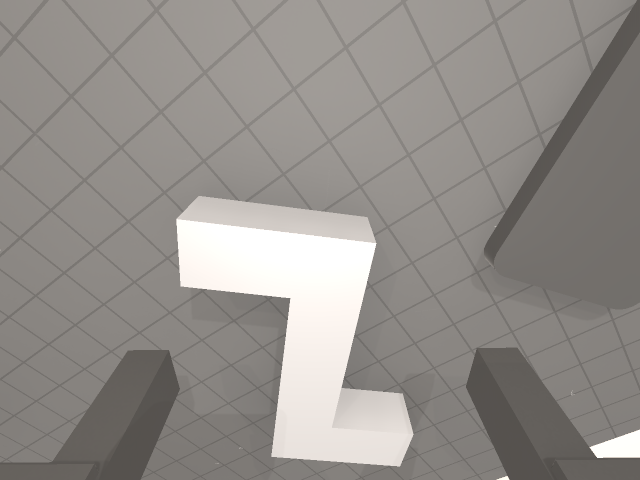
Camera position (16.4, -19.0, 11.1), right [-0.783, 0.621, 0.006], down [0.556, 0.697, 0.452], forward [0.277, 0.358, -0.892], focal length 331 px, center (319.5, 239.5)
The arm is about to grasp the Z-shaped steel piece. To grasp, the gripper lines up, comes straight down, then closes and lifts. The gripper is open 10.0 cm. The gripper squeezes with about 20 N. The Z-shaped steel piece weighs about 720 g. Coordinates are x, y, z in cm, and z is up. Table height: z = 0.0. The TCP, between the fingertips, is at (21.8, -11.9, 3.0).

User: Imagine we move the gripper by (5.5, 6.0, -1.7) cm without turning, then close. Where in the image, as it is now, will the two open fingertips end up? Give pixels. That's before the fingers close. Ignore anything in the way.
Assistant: (209, 457) and (409, 456)

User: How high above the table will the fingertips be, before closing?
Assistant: 1.2 cm

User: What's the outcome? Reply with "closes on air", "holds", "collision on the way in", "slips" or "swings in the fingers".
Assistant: slips

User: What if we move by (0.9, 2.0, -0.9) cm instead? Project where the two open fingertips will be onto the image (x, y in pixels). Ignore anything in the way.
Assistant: (208, 387) and (461, 385)

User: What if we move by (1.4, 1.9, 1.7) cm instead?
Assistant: (173, 461) and (479, 459)

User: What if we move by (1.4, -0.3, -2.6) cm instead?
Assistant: (169, 329) and (409, 328)

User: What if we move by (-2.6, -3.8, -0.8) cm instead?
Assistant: (144, 235) and (477, 234)

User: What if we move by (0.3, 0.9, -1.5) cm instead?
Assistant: (203, 352) and (458, 351)
